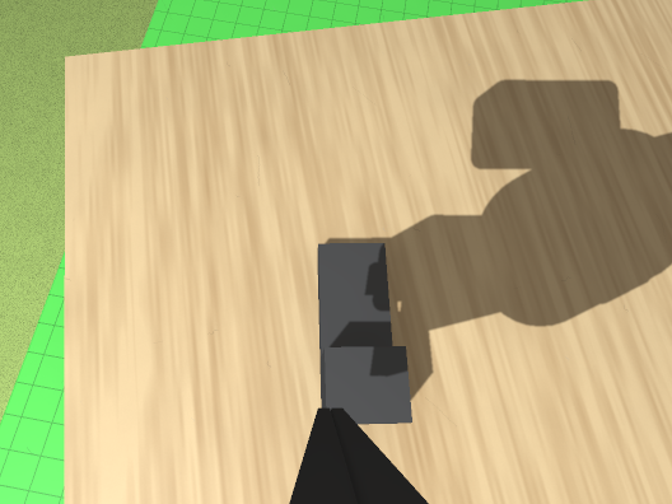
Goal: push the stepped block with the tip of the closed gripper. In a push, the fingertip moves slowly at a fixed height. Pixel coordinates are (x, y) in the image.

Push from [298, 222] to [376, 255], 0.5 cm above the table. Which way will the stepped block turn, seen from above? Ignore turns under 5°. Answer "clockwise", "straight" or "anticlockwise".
clockwise
